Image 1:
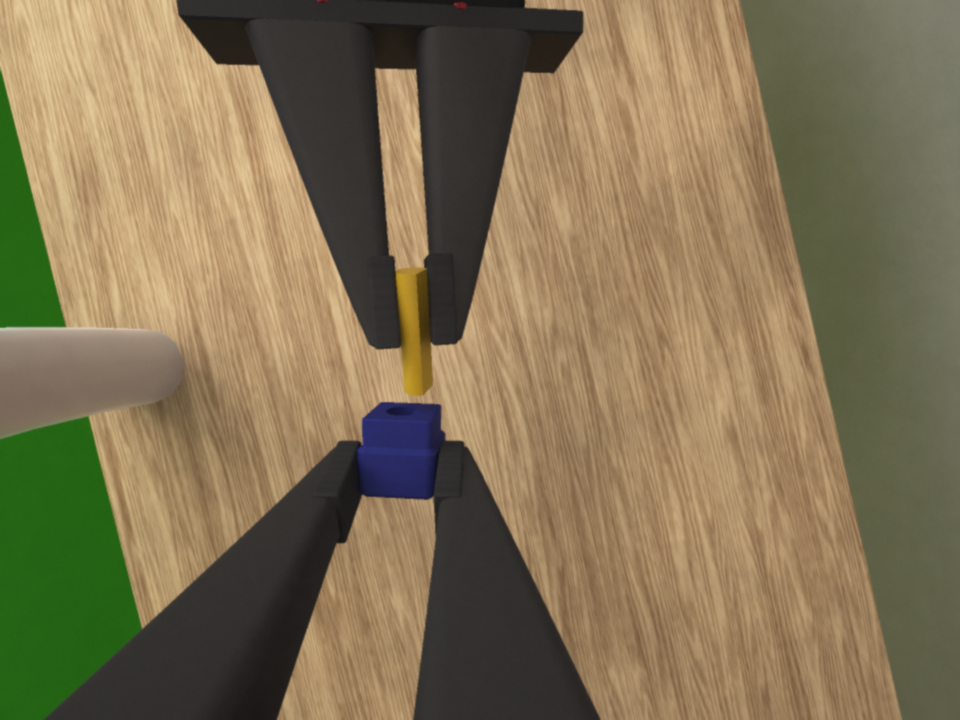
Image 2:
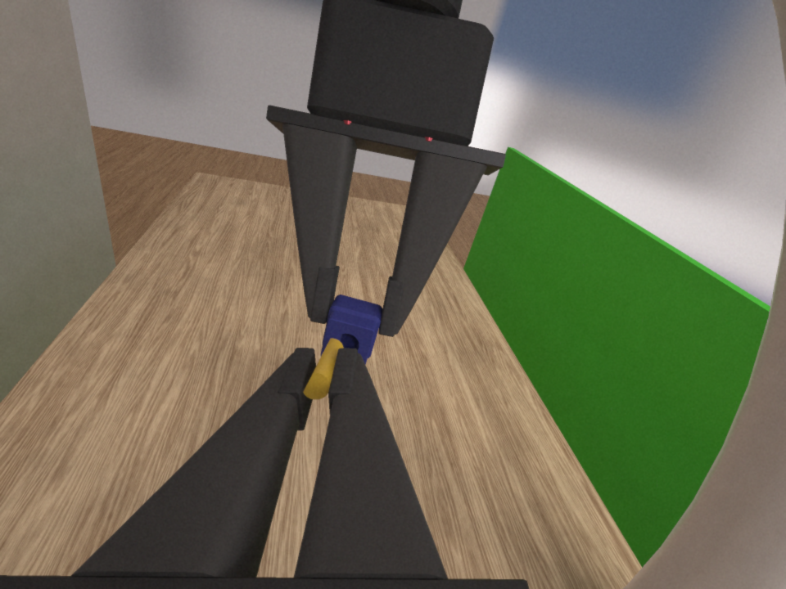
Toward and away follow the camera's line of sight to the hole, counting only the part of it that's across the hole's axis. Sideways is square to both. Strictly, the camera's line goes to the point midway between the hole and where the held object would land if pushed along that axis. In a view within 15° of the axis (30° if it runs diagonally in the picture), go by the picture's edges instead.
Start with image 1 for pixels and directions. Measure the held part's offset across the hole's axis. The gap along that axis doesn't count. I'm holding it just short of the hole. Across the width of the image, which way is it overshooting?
To the right.
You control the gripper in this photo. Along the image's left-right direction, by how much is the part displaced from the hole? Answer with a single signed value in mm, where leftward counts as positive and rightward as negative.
-5.0 mm
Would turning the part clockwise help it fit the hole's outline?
No.
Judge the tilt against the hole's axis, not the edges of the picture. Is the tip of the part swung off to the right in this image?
Yes.
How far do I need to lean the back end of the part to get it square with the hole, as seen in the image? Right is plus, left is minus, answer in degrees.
3°
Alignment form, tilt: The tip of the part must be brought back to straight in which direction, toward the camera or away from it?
The tip must be brought back 12° toward the camera.
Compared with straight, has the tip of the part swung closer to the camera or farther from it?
farther
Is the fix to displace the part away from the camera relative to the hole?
Yes
